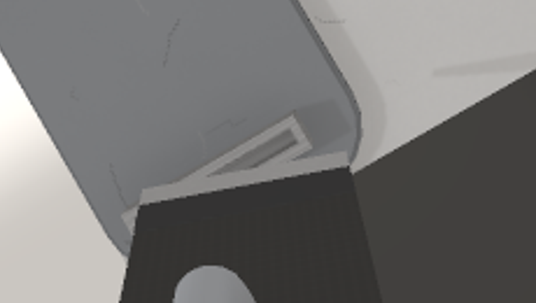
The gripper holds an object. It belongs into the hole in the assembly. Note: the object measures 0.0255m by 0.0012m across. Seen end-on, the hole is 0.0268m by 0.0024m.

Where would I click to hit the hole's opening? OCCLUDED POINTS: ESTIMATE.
(215, 181)
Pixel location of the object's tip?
(244, 174)
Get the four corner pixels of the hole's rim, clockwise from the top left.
(134, 219), (289, 129), (297, 143), (142, 233)
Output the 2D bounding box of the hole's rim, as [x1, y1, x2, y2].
[134, 129, 297, 233]
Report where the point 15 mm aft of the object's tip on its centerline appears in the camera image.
(245, 238)
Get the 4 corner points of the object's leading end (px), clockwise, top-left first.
(142, 189), (346, 150), (347, 159), (144, 197)
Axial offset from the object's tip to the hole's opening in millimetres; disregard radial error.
22 mm
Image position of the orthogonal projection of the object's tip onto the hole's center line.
(190, 228)
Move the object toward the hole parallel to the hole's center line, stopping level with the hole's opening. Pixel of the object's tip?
(261, 136)
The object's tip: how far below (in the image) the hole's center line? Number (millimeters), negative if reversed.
-7
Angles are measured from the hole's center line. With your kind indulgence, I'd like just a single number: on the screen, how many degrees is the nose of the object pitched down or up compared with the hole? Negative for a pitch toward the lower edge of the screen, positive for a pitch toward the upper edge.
+12°
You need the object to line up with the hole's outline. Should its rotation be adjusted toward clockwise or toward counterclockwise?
It should be adjusted toward counterclockwise.
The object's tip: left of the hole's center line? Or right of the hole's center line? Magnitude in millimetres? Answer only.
7 mm right
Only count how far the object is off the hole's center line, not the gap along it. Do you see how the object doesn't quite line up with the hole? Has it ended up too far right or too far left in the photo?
It's ended up too far right.
